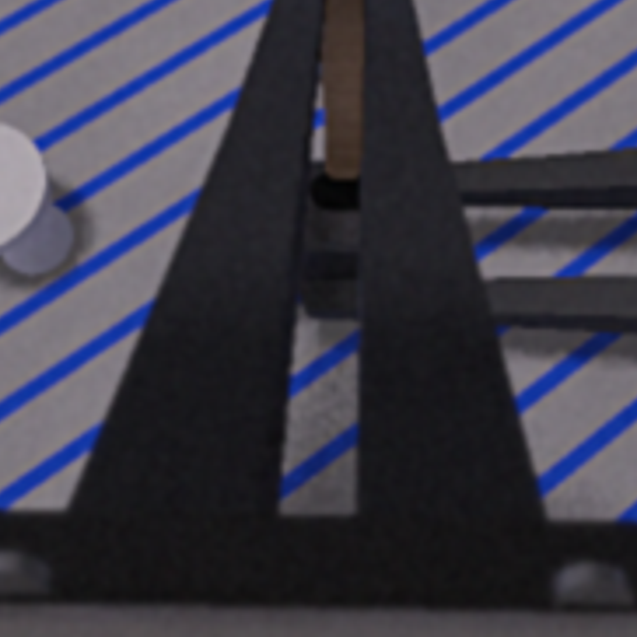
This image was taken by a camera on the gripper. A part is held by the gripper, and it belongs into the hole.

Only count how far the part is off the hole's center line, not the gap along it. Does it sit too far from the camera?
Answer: Yes.
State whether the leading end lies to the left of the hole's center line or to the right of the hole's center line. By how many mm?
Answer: 0.1 mm right
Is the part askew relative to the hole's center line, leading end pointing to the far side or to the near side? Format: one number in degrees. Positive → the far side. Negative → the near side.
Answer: 0
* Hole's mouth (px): (342, 191)
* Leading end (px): (343, 175)
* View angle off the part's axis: 22 degrees
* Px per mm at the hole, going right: 4.4
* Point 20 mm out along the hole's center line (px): (343, 157)
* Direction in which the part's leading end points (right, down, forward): [-0.04, 0.46, 0.89]
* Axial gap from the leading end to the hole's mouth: 1.9 mm
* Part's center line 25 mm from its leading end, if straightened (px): (344, 130)
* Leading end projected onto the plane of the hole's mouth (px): (343, 178)
